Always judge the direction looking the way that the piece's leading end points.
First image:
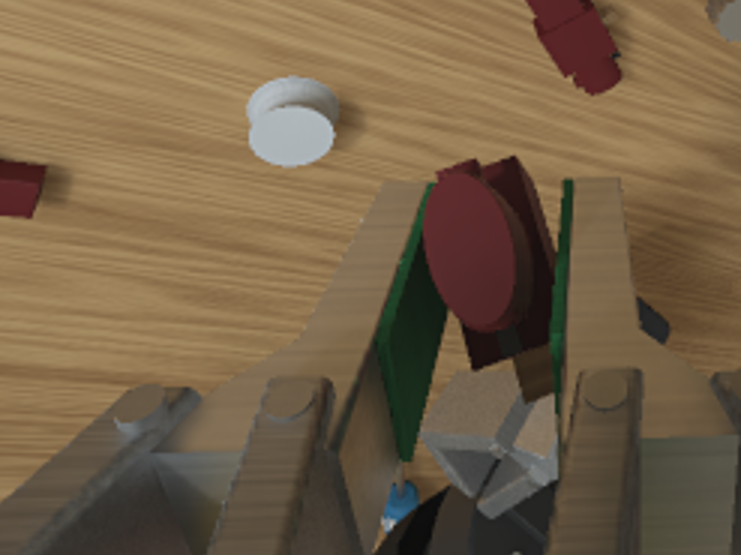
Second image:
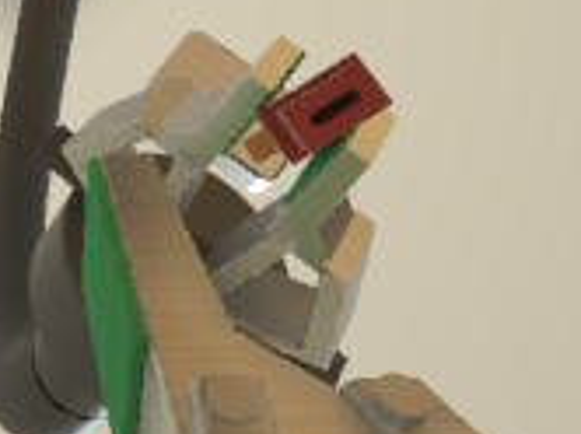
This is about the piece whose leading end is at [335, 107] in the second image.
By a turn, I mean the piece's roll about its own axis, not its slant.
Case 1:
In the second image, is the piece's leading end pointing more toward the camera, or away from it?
Toward
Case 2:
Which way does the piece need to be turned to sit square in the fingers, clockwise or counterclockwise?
Clockwise
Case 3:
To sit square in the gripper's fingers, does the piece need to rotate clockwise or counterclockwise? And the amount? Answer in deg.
18° clockwise
